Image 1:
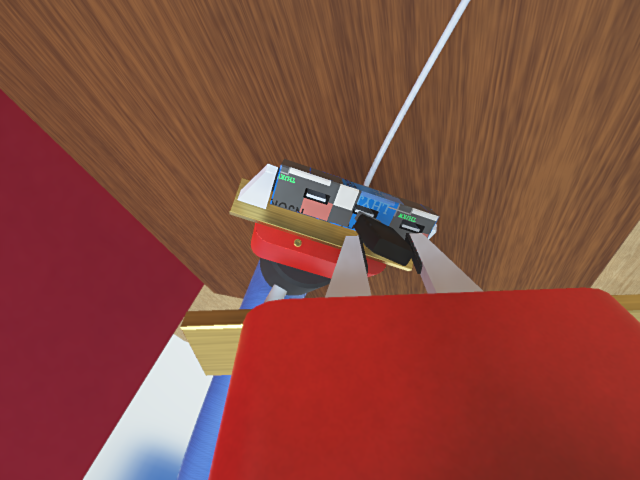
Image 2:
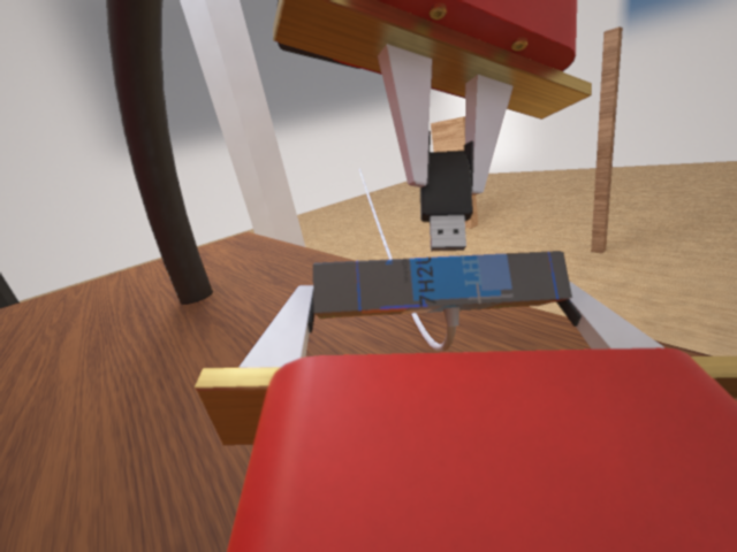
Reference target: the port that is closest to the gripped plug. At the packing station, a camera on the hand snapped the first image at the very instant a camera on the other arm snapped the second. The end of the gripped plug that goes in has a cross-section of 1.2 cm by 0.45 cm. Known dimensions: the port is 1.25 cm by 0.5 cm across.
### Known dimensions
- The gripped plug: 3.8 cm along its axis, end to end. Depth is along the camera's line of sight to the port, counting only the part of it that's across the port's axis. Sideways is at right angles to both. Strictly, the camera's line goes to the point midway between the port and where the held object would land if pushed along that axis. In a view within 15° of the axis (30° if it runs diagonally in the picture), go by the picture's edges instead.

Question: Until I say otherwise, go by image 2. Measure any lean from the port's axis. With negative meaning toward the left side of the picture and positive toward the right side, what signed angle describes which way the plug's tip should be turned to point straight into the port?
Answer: +3.3°
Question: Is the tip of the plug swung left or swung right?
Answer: It's swung left.
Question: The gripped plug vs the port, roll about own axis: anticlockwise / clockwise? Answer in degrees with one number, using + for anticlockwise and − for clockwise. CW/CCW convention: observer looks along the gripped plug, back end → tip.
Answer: -8.3
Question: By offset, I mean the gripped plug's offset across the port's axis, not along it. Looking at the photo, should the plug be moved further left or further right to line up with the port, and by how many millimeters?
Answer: Further left, 1.4 mm
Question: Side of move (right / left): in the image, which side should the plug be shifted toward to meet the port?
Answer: Left
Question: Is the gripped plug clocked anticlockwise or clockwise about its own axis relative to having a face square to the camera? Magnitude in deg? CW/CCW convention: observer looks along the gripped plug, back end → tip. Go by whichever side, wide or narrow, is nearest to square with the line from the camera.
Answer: anticlockwise, 8.1 deg
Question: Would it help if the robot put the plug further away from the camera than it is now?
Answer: Yes
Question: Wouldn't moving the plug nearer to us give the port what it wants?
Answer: No
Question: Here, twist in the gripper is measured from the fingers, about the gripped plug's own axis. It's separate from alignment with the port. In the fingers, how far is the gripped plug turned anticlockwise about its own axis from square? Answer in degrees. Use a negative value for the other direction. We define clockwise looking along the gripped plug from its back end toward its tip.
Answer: -29.0
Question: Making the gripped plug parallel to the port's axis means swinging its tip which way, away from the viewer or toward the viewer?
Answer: away
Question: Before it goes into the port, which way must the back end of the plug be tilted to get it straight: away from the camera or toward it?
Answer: The back end must be tilted 4.6° toward the camera.
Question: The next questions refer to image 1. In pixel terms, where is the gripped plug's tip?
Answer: (367, 219)
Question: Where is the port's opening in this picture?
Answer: (365, 212)
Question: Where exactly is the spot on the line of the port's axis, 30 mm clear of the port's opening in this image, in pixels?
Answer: (376, 236)
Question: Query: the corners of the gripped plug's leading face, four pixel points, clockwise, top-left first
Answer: (358, 210), (379, 220), (375, 228), (354, 218)
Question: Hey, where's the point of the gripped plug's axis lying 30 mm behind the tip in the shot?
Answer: (386, 244)
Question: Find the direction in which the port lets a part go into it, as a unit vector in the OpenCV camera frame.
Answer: [-0.01, -0.42, 0.91]
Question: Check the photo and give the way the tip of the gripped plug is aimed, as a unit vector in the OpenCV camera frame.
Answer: [-0.10, -0.38, 0.92]
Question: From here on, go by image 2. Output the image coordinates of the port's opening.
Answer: (445, 263)
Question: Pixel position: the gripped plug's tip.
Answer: (448, 249)
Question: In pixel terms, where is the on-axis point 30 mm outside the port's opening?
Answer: (436, 186)
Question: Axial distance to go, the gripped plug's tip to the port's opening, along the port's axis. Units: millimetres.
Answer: 4.8 mm
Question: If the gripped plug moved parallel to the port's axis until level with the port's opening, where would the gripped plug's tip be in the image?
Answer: (449, 262)
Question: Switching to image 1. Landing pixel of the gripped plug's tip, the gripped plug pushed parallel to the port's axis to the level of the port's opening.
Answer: (365, 216)
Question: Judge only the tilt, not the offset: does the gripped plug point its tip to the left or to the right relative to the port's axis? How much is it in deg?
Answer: left, 5.6 deg
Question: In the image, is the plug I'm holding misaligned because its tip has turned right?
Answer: No
